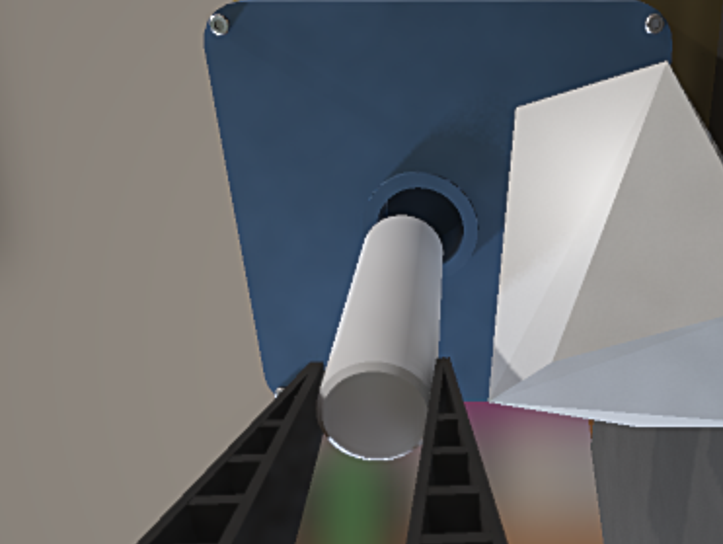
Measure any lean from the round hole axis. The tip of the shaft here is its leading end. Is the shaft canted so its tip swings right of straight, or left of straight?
Left
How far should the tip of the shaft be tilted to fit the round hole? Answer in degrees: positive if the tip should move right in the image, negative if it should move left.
+2°
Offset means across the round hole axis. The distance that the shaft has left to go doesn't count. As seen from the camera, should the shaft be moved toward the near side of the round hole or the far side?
near
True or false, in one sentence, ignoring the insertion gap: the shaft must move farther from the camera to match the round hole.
False, it must not move farther from the camera.
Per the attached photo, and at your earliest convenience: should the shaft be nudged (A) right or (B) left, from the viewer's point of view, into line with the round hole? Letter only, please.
A
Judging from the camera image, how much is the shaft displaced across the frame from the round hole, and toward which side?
3 mm toward the left
